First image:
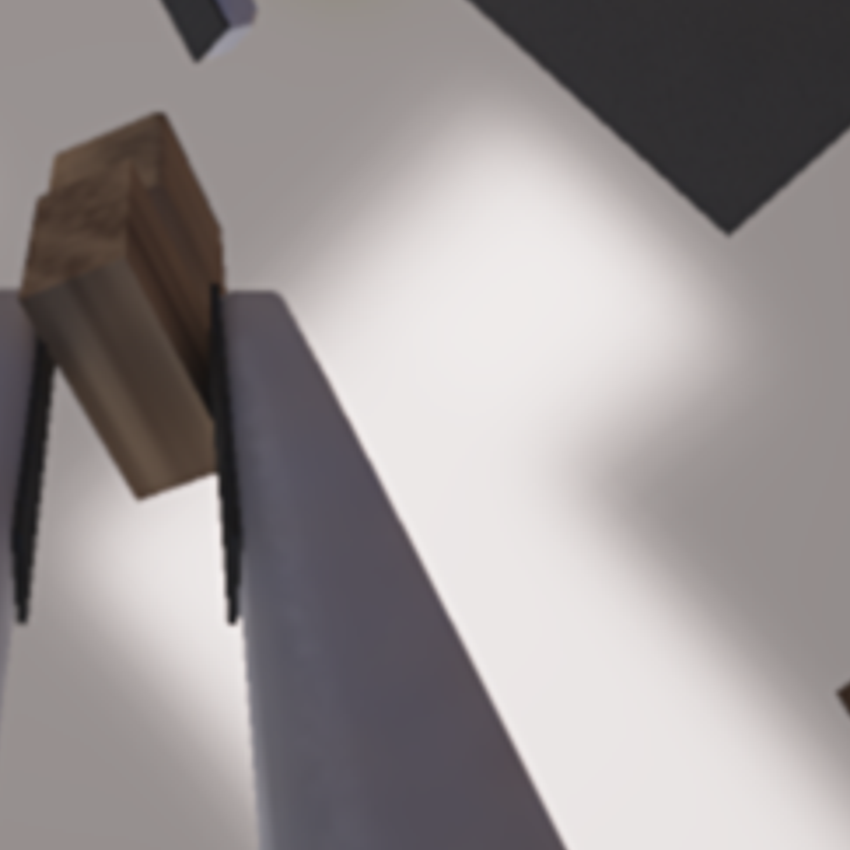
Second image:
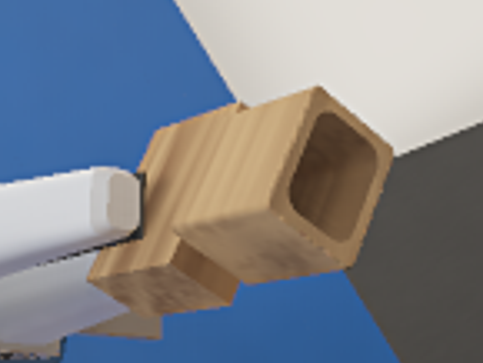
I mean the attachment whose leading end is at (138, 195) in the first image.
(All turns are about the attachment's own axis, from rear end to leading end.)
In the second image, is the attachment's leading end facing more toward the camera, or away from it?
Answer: toward
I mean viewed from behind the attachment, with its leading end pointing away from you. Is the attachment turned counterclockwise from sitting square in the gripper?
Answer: yes
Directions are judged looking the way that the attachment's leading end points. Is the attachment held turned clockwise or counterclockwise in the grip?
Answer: counterclockwise
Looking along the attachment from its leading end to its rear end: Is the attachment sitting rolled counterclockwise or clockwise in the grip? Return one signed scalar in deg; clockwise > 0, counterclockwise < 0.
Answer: 25
